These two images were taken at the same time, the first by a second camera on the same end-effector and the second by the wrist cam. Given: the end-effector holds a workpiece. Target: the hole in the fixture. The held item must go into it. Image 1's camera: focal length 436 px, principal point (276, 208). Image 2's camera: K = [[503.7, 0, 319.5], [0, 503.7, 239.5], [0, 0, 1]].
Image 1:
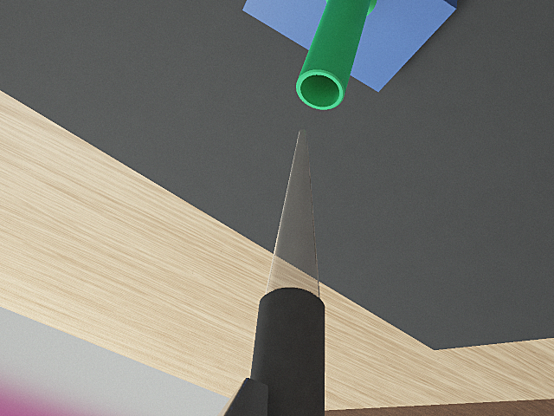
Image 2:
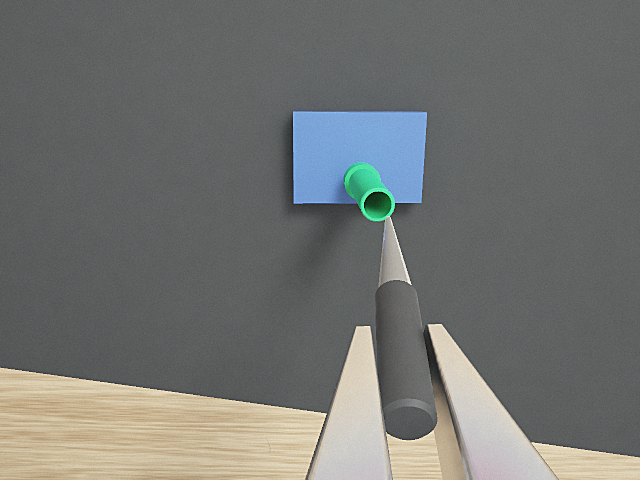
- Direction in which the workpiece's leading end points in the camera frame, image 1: [0.08, -0.73, 0.68]
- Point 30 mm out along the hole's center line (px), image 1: (293, 172)
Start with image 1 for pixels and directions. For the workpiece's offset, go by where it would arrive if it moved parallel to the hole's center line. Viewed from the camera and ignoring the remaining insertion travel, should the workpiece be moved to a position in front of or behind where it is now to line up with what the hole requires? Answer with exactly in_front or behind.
behind
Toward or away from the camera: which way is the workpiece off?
Toward the camera
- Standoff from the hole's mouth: 17.8 mm
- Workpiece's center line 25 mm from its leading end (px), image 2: (391, 252)
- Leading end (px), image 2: (387, 218)
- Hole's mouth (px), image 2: (377, 205)
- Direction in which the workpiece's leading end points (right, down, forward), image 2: [0.07, -0.48, 0.88]
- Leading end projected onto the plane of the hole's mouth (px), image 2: (380, 207)
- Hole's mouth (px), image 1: (319, 91)
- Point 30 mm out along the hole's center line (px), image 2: (390, 224)
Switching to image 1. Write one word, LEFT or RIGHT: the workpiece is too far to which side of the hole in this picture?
LEFT
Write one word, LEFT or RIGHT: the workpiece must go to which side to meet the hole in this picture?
RIGHT
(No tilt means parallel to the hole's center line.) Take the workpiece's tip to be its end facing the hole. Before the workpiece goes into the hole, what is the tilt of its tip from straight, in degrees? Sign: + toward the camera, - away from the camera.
-10°
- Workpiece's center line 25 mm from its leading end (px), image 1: (298, 204)
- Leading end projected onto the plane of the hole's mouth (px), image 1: (318, 87)
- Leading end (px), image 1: (302, 132)
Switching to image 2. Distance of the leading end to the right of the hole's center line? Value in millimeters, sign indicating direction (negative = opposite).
1.1
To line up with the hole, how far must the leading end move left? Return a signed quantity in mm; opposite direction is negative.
1.1
